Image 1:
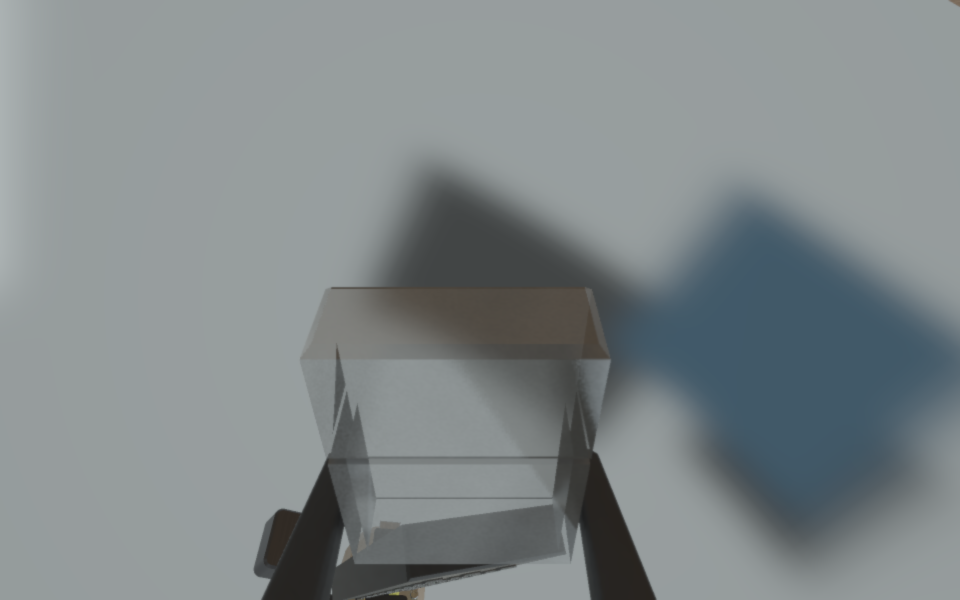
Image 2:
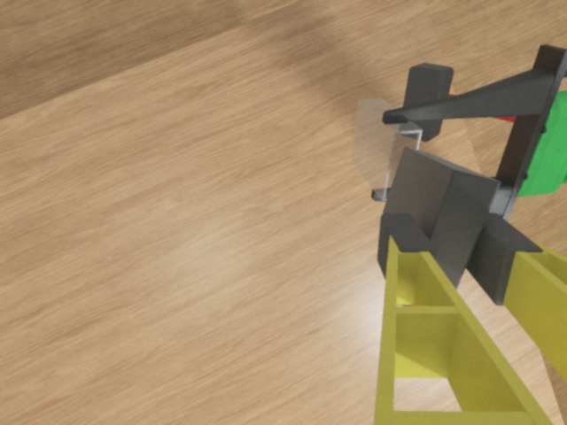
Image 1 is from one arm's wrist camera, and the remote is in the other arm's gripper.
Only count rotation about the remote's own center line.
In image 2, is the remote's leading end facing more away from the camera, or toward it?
Away
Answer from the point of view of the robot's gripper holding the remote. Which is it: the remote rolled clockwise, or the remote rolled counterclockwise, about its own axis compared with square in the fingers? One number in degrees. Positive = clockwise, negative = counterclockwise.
14.9
